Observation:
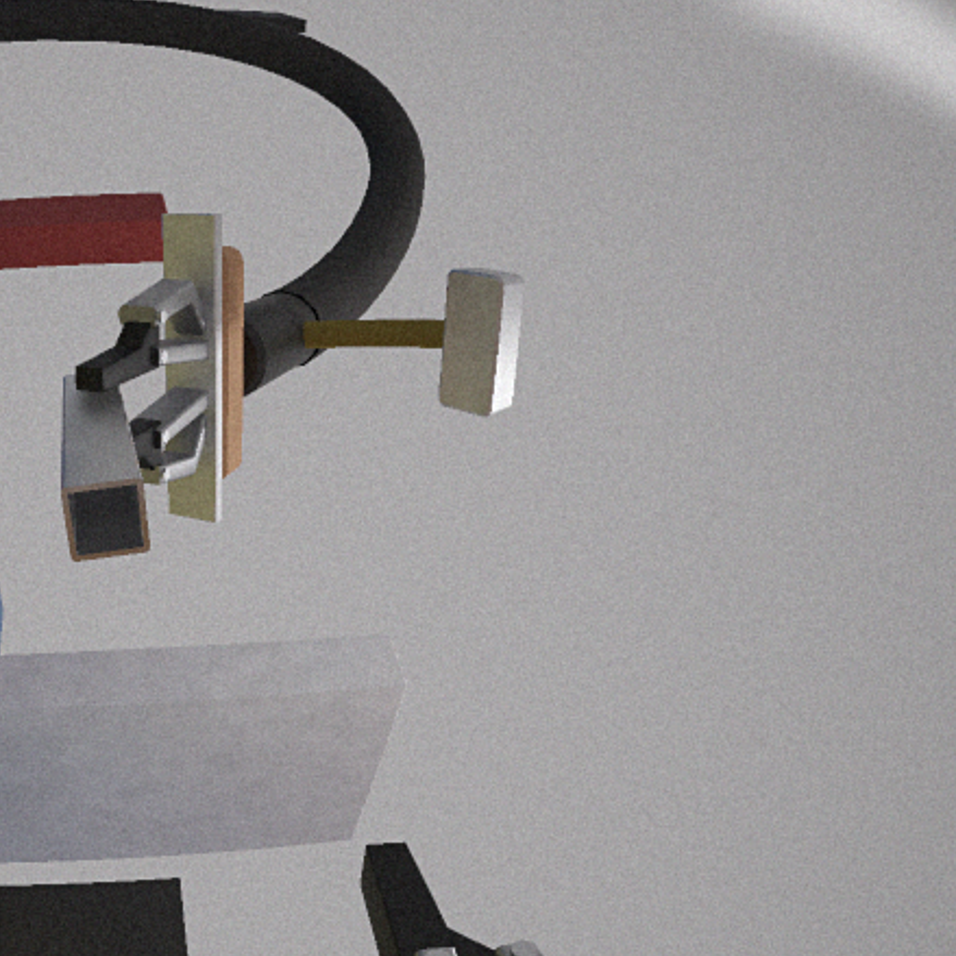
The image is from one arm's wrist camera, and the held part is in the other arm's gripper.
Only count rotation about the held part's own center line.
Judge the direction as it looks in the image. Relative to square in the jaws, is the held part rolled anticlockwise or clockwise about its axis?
anticlockwise
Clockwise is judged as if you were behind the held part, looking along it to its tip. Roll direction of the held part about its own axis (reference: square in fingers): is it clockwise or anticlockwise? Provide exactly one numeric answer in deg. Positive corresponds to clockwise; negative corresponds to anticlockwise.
+4
